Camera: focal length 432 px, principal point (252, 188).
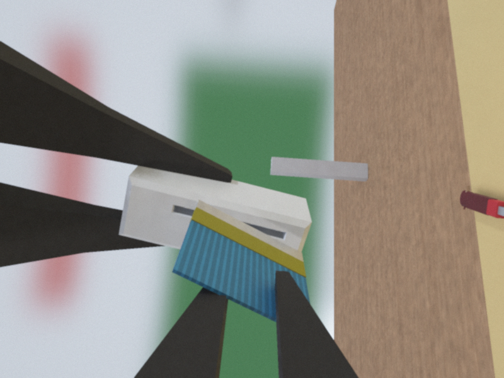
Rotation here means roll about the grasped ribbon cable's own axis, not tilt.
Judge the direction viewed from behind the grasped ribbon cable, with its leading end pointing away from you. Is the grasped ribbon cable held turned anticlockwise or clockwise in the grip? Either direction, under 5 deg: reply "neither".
Clockwise

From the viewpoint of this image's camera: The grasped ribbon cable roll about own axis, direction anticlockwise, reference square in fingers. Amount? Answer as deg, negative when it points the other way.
-28

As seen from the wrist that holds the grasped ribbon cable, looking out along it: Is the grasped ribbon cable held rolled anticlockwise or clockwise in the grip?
Clockwise

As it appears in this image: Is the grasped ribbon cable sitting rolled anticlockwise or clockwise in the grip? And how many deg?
Clockwise, 28 deg
